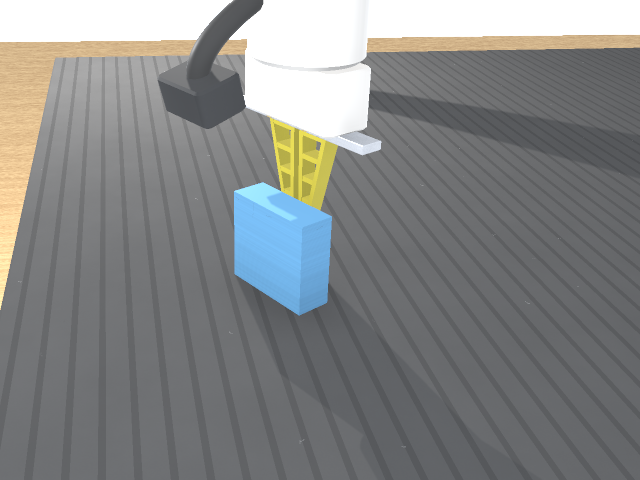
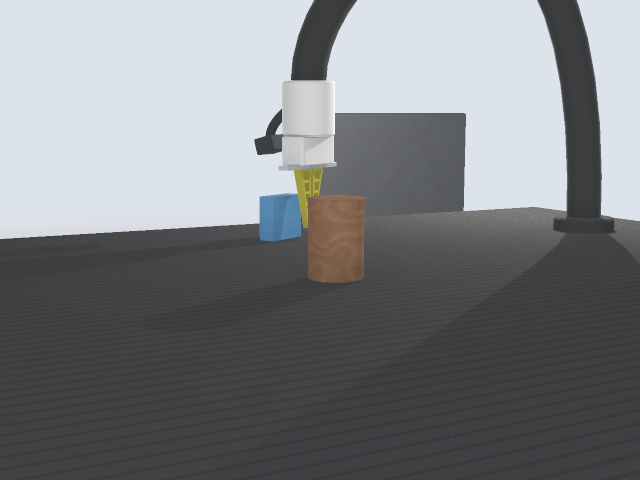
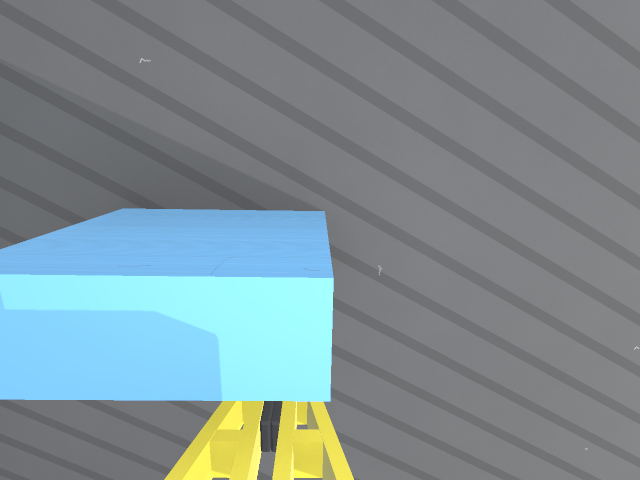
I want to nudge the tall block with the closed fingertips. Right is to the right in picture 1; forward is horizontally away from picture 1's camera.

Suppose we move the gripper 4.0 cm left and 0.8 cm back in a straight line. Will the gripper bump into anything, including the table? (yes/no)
yes
